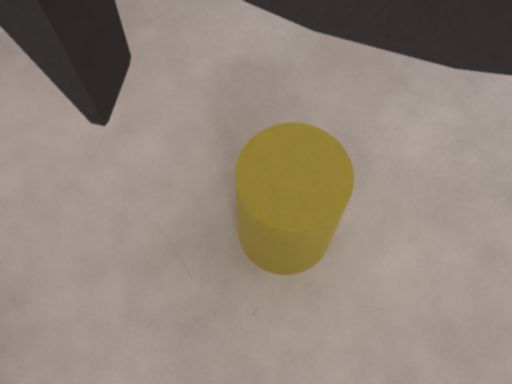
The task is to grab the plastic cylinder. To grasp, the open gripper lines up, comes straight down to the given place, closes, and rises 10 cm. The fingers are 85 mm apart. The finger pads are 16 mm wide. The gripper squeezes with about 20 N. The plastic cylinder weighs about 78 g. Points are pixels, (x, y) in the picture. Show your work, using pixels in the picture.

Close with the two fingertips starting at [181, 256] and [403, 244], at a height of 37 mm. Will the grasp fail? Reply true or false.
Way in: clear.
The fingers overlap it by 23 mm from their tips.
They meet a corner or a slope.
That's too steep for friction to hold.
Answer: true
